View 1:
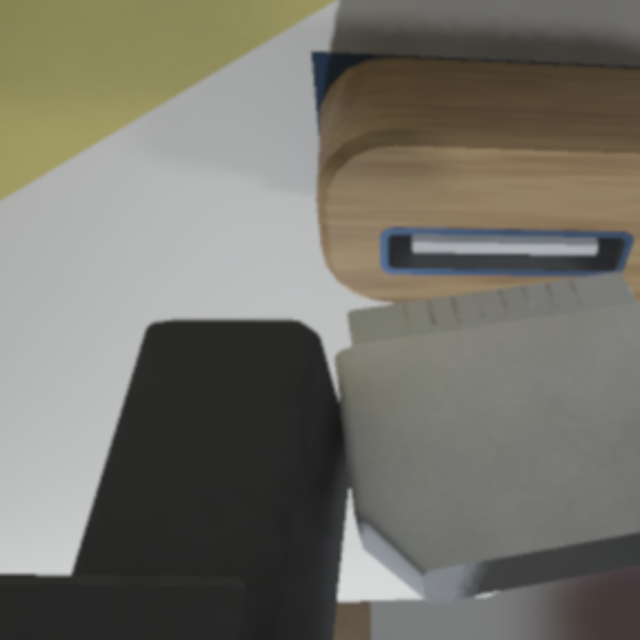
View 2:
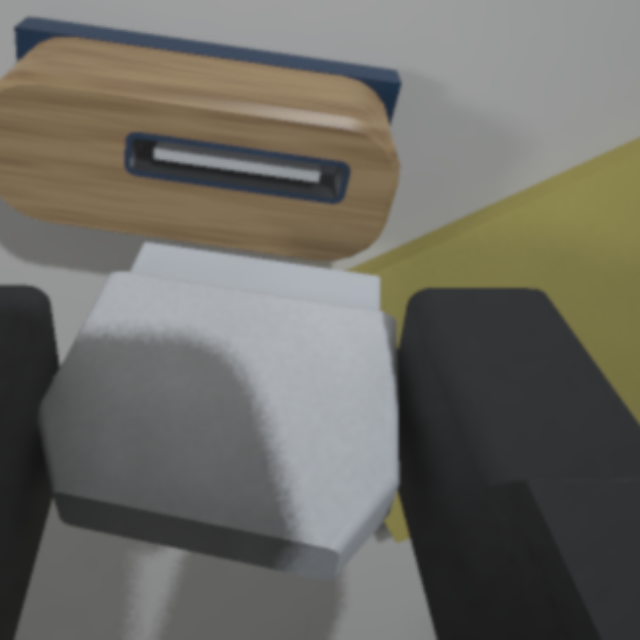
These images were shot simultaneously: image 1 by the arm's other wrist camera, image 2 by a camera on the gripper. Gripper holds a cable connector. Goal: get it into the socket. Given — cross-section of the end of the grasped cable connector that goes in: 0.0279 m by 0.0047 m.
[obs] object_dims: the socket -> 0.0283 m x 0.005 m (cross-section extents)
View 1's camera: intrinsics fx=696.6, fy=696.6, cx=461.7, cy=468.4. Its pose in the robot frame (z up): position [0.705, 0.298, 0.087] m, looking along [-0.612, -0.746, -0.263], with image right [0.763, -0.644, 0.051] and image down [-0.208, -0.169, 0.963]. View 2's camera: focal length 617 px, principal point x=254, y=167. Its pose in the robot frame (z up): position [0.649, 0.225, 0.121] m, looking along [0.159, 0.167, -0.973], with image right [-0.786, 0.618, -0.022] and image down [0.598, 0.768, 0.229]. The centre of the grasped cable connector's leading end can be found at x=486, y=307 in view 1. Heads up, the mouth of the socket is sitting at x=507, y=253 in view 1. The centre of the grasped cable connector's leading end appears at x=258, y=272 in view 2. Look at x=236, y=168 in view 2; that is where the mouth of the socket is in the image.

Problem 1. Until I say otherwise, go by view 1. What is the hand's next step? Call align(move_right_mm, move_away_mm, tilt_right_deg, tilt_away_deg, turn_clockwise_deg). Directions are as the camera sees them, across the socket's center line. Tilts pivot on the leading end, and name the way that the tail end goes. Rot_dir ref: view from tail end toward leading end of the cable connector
align(3.1, 6.0, -7, 3, 5)
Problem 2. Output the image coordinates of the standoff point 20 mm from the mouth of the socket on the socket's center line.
x=529, y=383
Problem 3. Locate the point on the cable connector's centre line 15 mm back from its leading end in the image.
x=523, y=417
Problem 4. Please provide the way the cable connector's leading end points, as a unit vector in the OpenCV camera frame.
[-0.20, -0.78, 0.59]
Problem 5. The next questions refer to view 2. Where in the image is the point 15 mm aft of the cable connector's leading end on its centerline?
x=231, y=378
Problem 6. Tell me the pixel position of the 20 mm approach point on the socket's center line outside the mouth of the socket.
x=219, y=264
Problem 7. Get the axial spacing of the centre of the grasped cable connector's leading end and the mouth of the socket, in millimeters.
14.3
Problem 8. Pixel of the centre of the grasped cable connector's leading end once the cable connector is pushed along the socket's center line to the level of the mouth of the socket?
x=264, y=204
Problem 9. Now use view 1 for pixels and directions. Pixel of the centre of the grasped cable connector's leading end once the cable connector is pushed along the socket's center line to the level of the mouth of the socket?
x=474, y=216
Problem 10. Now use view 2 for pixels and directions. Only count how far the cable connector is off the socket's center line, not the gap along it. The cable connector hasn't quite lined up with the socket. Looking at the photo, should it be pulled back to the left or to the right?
It should be pulled back to the left.
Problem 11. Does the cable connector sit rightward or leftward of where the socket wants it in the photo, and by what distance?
Rightward, 4.4 mm
